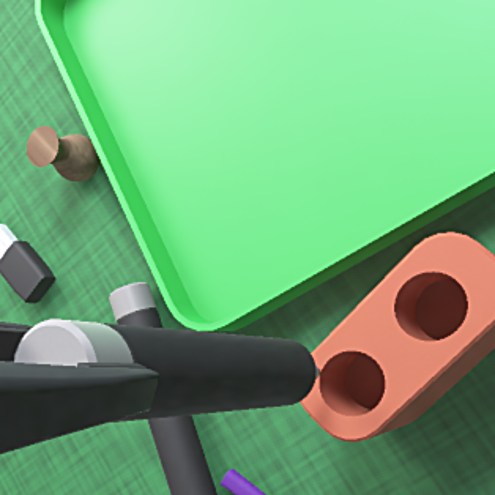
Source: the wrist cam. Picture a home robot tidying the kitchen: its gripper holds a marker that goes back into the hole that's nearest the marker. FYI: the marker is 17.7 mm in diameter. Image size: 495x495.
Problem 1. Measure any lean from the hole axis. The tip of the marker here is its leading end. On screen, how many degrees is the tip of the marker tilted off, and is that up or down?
2°, down
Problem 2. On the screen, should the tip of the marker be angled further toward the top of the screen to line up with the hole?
Yes
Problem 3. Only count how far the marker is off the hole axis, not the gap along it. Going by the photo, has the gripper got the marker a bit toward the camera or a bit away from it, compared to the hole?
A bit away from the camera, 6.5 mm.
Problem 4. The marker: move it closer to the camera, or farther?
Closer
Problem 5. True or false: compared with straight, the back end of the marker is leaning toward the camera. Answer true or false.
false
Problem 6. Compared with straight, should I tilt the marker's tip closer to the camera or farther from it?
Farther from the camera.
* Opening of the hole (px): [351, 383]
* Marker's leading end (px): [318, 372]
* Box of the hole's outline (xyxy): [319, 350, 385, 416]
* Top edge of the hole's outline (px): [347, 350]
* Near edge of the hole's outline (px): [385, 379]
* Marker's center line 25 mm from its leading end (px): [285, 372]
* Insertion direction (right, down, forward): [0.54, -0.03, 0.84]
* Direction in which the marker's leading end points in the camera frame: [0.56, 0.00, 0.83]
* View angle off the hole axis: 16°
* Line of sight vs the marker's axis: 20°
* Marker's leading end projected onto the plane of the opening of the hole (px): [327, 371]
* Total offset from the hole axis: 7.9 mm
